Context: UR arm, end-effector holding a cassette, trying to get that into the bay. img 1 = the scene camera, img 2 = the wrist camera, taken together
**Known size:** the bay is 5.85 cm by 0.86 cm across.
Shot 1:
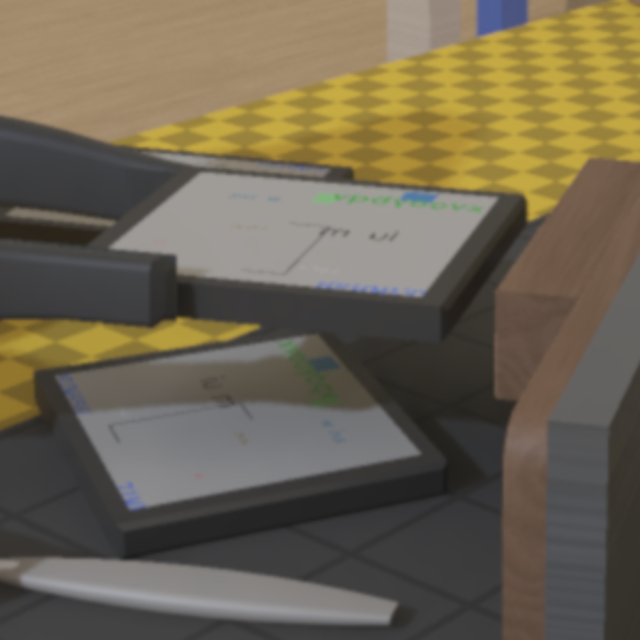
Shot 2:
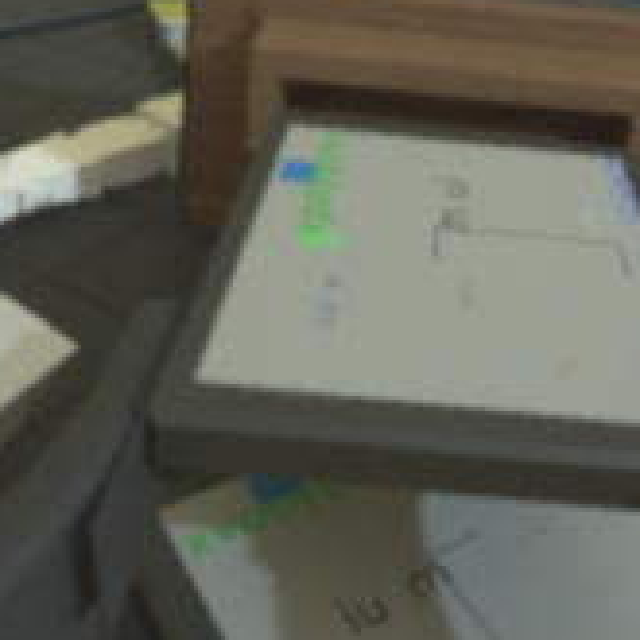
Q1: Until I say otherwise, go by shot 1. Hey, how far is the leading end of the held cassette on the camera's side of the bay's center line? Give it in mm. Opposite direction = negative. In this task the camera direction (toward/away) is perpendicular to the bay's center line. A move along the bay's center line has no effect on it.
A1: -0.2
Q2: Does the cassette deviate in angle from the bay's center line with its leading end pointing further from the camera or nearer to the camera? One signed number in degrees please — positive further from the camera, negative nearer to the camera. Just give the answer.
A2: 0
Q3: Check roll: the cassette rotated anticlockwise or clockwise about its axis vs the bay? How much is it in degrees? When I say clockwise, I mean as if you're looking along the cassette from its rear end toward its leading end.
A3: 0°
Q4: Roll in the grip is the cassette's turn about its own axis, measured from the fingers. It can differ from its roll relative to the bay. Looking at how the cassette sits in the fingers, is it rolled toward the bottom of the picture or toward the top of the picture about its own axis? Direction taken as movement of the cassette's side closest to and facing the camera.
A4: down
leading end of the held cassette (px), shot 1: [490, 263]
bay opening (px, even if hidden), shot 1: [544, 268]
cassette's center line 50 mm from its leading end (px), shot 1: [215, 239]
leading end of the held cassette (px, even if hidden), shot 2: [453, 147]
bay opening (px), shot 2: [454, 120]
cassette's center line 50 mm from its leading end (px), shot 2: [453, 352]
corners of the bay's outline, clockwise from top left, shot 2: [279, 77], [634, 114], [626, 162], [276, 126]
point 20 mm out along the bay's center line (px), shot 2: [454, 177]
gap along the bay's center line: 9.7 mm
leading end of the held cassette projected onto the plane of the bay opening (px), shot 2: [453, 121]
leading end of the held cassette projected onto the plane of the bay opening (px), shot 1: [544, 268]
